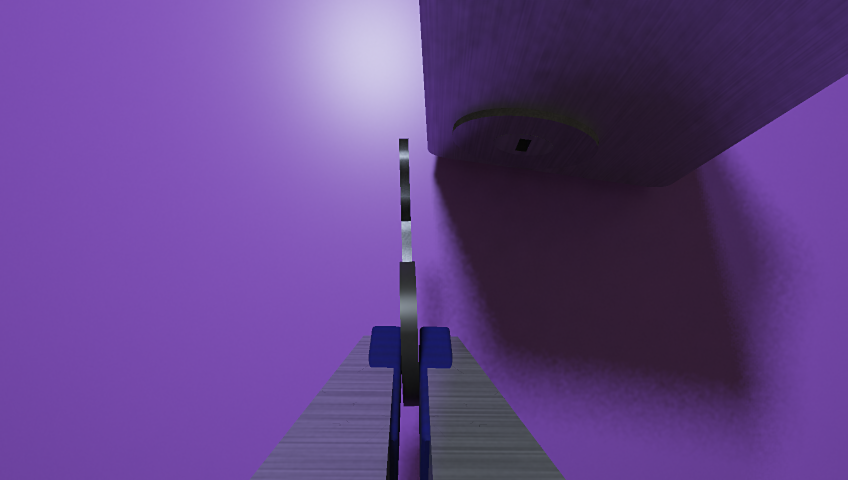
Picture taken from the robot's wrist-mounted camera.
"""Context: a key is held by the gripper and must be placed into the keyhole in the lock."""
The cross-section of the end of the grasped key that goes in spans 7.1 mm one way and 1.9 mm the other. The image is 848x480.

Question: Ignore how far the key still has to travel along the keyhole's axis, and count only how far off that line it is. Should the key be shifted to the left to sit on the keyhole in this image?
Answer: No

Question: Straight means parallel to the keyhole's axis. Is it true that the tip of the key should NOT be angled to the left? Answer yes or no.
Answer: yes

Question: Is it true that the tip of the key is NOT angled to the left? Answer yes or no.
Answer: no

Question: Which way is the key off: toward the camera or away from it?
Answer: Toward the camera, 11.2 mm.

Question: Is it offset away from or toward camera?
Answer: Toward

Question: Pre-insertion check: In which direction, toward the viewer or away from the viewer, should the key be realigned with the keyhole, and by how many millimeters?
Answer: Away from the viewer, 11.2 mm
